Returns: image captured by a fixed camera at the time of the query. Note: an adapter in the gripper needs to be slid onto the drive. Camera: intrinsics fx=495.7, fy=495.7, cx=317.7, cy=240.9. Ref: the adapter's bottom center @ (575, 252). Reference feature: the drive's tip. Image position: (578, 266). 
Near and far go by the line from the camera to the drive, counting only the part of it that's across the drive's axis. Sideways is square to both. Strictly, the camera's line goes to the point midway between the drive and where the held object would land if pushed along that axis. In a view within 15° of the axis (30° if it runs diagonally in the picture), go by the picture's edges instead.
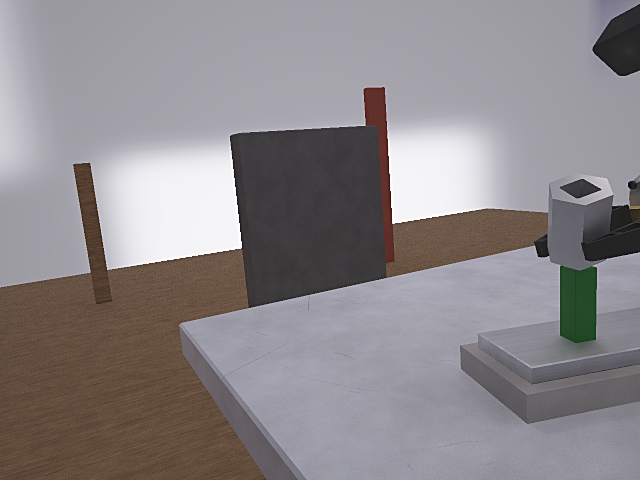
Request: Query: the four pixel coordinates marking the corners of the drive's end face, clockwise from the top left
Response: (559, 265), (580, 262), (597, 267), (576, 270)
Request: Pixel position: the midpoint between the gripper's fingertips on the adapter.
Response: (561, 250)
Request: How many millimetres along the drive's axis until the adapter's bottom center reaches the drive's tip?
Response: 8.2 mm
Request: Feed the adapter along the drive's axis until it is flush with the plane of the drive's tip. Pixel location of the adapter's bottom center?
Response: (575, 268)
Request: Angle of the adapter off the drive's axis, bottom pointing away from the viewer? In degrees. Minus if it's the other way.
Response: 26
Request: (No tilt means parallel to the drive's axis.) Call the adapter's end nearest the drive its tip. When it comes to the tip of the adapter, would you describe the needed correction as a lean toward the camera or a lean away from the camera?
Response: Toward
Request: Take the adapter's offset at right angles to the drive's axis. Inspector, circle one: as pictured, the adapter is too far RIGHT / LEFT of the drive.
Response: Left
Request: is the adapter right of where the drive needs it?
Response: no
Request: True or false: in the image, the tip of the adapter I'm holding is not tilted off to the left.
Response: False
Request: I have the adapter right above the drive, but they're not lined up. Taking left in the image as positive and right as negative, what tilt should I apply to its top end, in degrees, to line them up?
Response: 3°
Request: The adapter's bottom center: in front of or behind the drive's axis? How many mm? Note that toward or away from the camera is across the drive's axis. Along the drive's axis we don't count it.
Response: Hard to tell from this view: probably between 11.0 mm in front and 1.0 mm in front. I'd look again from closer, or from another side.
